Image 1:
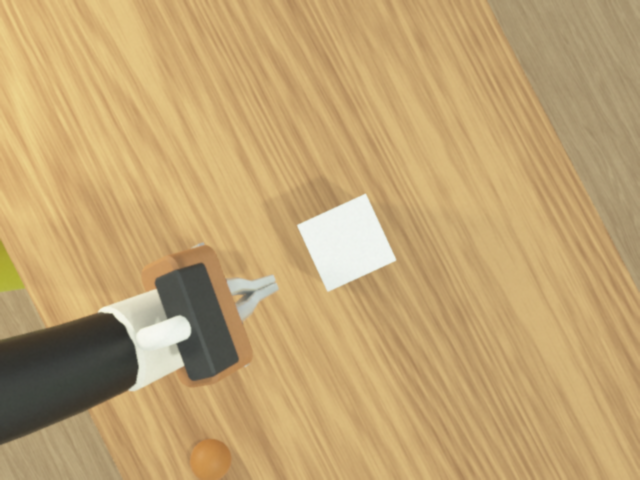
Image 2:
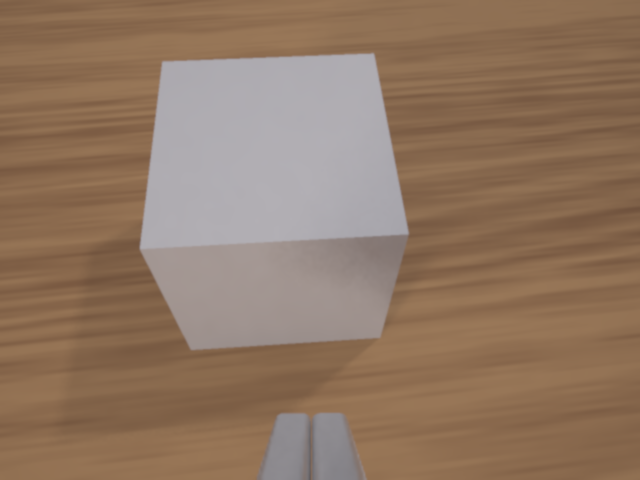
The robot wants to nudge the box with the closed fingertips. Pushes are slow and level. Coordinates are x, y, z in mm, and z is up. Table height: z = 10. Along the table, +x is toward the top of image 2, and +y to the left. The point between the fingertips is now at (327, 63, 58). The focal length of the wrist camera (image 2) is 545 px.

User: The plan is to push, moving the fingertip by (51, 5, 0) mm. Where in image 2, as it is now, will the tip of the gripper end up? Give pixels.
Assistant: (293, 241)

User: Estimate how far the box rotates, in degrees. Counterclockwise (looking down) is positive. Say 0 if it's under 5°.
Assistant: 0
